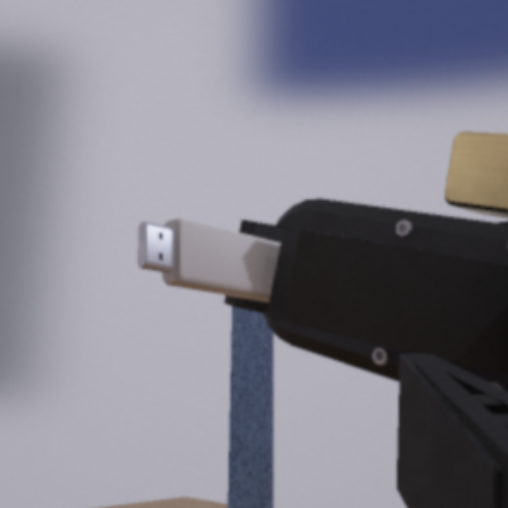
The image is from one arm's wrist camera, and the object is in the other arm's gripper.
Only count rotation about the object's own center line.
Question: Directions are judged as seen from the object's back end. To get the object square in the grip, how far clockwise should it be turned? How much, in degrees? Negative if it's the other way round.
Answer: -19.3
